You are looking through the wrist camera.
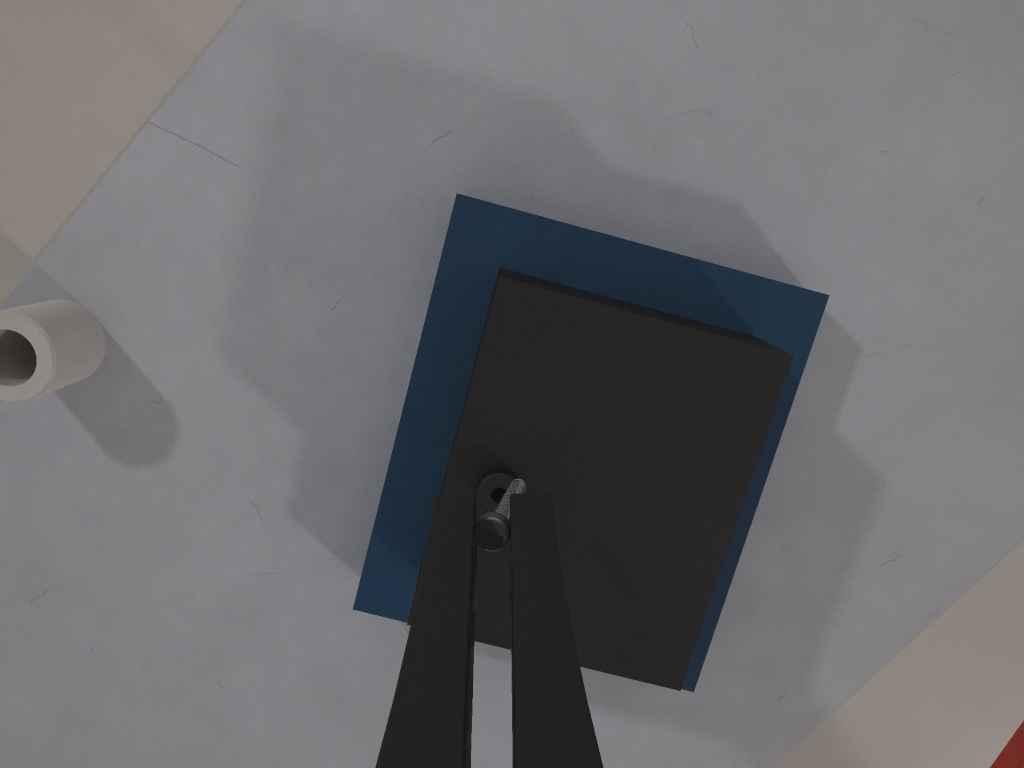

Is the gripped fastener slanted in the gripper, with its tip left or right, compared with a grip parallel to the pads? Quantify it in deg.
11° right
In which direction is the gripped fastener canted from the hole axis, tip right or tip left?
right
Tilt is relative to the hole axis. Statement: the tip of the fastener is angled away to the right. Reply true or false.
true
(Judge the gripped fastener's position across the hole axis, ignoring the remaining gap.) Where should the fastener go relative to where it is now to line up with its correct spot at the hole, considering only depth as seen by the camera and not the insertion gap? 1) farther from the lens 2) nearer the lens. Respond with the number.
1
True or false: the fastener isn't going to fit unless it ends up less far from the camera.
False
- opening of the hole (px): (499, 495)
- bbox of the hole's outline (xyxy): [490, 487, 507, 503]
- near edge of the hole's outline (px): (499, 487)
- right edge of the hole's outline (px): (507, 495)
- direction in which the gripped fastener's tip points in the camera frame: [0.19, -0.19, 0.96]
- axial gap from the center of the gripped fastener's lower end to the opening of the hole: 15 mm
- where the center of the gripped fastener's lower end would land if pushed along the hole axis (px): (517, 462)
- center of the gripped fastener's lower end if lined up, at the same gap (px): (499, 521)
